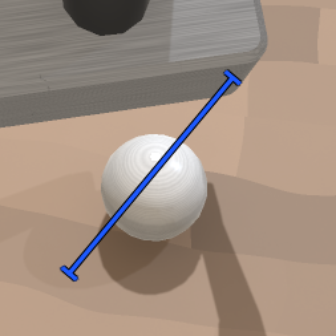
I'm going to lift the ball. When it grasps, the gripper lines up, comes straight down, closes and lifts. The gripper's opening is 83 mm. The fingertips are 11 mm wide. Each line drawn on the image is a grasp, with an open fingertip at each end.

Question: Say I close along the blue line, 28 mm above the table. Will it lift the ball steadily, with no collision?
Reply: No
